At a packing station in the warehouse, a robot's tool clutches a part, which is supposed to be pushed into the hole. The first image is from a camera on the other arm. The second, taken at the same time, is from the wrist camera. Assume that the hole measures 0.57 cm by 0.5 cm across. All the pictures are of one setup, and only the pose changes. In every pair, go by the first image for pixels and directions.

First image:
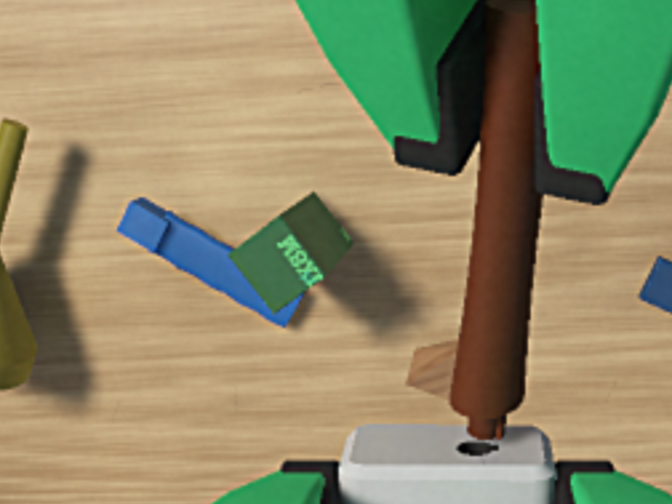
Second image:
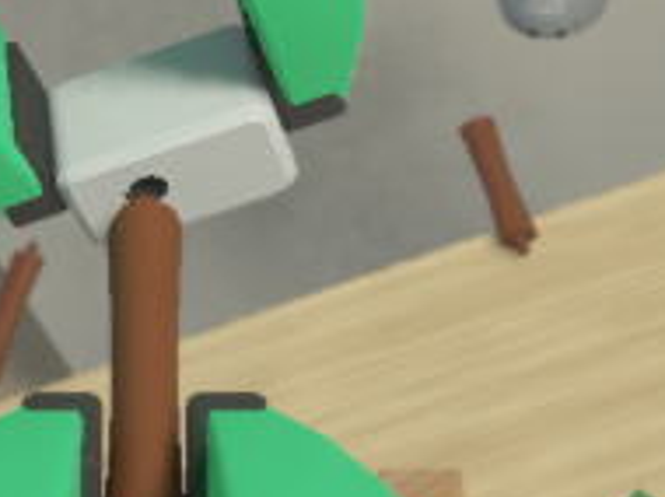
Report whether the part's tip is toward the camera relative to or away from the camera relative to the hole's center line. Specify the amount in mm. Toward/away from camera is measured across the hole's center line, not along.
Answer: Away, 0.7 mm
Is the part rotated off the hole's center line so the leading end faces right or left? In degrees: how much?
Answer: Left, 5 deg
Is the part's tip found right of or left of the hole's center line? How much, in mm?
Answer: Right, 1.0 mm
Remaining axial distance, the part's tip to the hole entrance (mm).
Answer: 2.0 mm

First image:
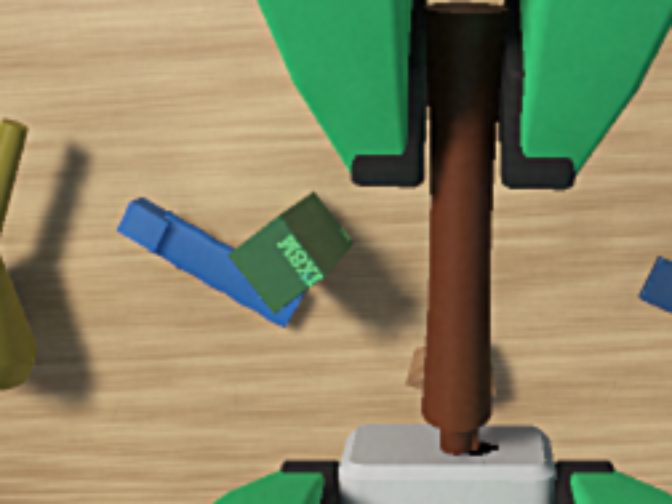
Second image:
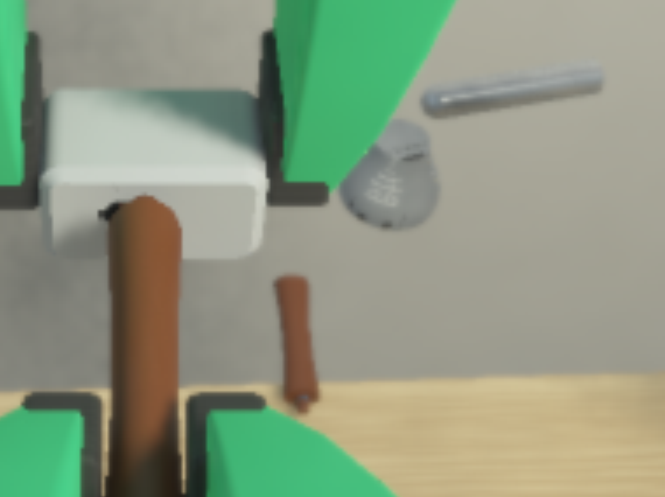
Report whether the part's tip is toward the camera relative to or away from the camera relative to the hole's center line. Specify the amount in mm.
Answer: Toward, 2.2 mm
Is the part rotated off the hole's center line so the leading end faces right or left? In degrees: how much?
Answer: Left, 1 deg
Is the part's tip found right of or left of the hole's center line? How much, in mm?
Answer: Left, 2.6 mm
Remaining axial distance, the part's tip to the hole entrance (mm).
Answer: 1.0 mm

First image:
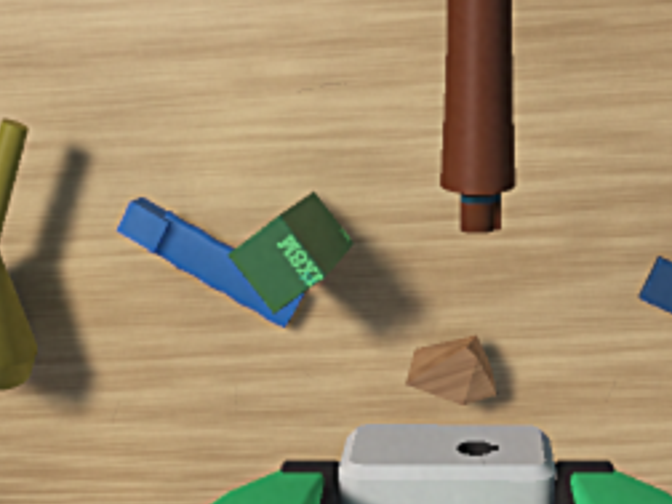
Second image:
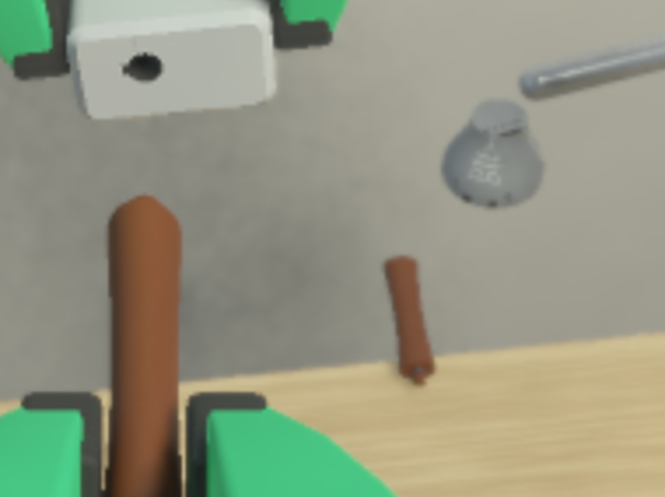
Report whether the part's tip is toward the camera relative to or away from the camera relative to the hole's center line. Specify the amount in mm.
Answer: Toward, 0.2 mm
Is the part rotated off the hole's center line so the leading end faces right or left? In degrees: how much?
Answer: 0 deg
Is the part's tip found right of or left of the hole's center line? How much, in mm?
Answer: 0.0 mm
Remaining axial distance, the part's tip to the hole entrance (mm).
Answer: 29.7 mm
